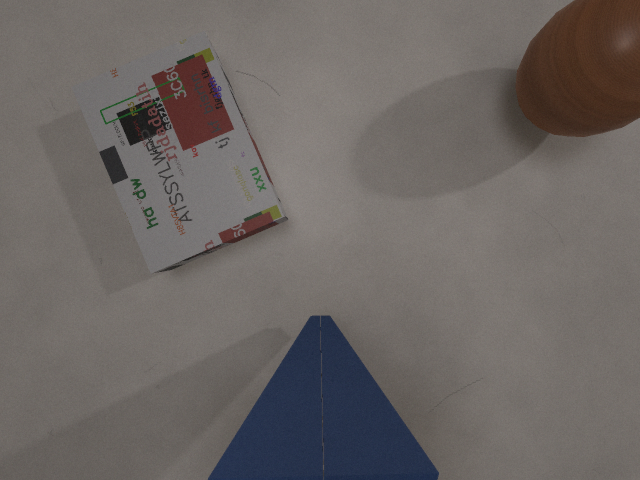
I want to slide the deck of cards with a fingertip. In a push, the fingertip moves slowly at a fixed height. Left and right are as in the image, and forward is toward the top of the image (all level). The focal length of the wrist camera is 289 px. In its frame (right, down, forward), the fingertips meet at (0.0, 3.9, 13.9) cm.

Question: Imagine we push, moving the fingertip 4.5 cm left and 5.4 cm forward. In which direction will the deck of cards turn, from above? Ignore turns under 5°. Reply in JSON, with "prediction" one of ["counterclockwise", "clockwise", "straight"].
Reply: {"prediction": "straight"}
